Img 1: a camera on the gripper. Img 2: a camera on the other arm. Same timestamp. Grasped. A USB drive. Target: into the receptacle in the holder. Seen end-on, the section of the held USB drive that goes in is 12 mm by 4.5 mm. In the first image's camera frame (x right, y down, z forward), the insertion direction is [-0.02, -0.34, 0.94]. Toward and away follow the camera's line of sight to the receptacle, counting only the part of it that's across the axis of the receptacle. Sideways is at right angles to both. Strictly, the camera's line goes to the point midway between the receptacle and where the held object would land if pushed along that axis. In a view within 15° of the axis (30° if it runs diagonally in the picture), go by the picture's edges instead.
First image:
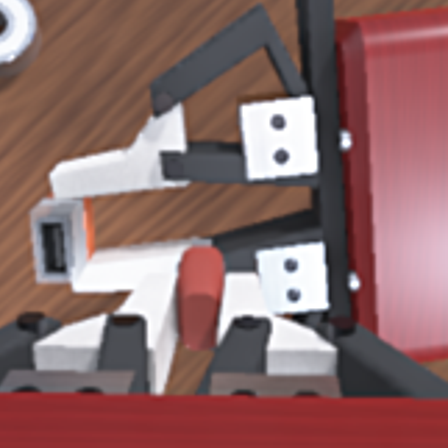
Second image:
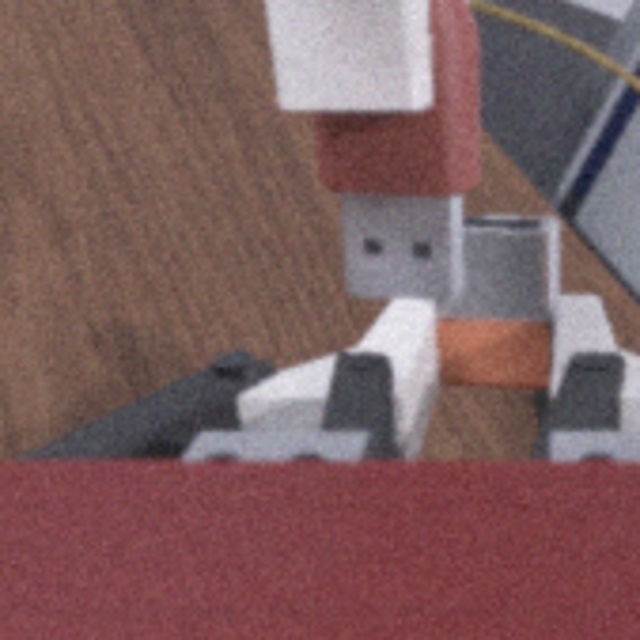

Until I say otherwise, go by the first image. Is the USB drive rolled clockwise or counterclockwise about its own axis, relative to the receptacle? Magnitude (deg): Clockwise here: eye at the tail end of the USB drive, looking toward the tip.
0°
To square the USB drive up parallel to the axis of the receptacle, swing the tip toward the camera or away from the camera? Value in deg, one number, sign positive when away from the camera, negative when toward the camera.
-2
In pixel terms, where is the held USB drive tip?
x=202, y=264
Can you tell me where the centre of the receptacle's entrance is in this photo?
x=53, y=248
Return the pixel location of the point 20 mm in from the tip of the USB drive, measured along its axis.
x=201, y=295
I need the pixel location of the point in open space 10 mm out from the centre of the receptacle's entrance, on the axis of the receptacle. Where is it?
x=41, y=263
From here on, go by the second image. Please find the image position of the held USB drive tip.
x=405, y=292
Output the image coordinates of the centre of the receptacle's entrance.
x=496, y=223
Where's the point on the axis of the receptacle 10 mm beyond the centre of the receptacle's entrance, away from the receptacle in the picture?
x=494, y=153
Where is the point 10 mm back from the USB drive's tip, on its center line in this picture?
x=401, y=203
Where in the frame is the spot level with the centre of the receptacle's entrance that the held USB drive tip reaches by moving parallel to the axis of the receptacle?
x=406, y=295
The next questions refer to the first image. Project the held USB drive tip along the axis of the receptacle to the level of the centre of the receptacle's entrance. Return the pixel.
x=202, y=263
